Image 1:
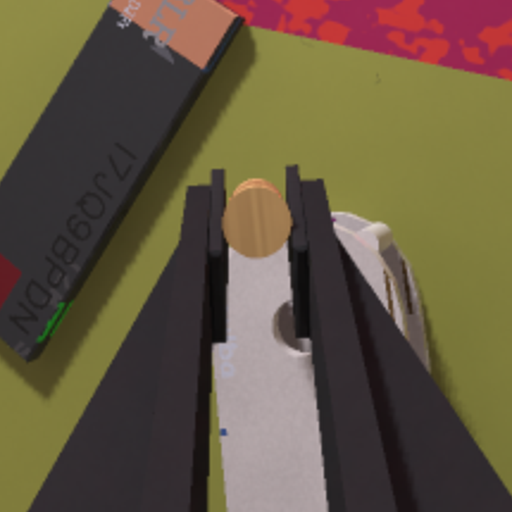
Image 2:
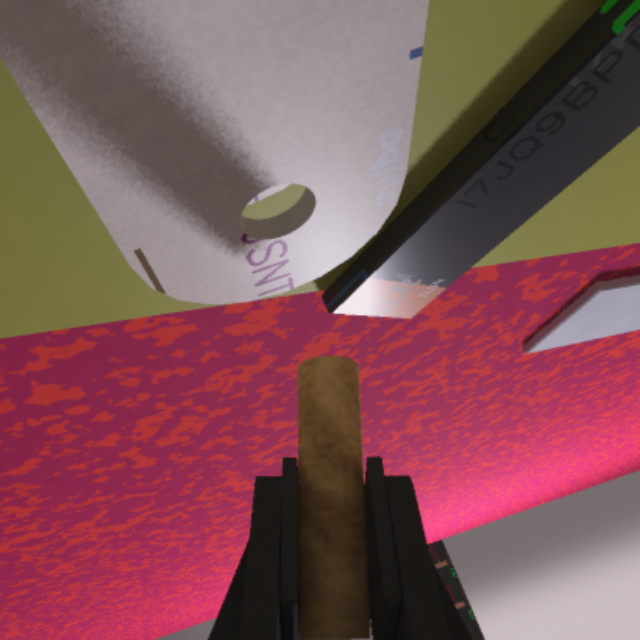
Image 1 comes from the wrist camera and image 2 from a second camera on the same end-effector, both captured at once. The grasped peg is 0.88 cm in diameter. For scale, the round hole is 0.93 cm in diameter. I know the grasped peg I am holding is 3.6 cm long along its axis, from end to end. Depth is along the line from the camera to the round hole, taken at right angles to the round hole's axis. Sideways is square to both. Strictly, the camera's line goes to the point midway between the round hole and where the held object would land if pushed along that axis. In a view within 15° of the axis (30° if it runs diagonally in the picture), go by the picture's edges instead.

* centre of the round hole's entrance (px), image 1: (297,327)
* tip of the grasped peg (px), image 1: (256,205)
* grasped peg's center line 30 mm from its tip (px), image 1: (256,219)
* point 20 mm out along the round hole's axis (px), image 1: (260,354)
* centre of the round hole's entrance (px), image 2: (278,213)
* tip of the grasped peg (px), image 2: (328,368)
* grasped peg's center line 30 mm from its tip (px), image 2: (333,588)
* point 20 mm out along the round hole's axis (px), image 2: (339,359)
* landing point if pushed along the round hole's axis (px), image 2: (300,299)
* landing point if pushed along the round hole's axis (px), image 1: (278,200)
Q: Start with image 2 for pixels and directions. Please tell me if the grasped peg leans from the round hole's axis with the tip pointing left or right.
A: right
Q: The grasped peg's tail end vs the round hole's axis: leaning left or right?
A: left
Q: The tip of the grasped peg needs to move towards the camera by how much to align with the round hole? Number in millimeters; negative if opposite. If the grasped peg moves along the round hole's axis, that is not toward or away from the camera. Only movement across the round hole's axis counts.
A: 21
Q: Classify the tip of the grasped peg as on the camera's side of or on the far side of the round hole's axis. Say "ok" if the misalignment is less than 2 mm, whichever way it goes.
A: far side
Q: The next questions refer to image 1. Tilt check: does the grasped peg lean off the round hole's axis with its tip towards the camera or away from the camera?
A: away
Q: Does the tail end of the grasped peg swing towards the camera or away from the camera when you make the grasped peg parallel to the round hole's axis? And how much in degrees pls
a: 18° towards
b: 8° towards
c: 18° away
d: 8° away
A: c
